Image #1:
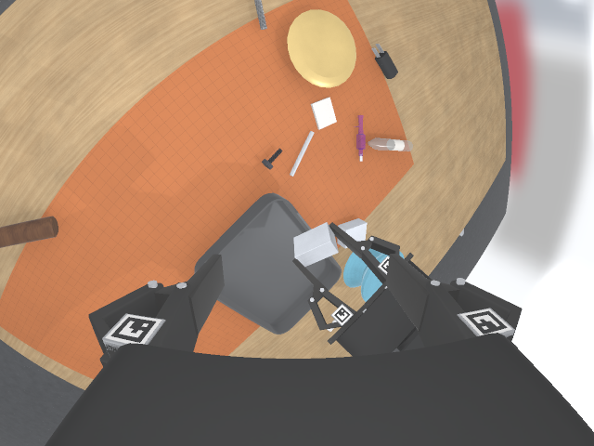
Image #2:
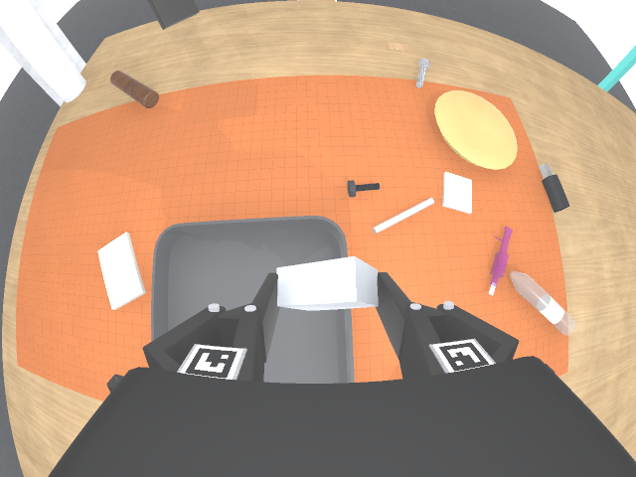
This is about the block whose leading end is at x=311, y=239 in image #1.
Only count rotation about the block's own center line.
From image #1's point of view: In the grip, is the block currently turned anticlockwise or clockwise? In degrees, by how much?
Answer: clockwise, 31 degrees

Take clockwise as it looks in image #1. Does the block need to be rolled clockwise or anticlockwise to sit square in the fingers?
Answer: anticlockwise

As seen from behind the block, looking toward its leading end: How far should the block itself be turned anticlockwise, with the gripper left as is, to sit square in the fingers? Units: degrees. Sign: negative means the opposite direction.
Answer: -31
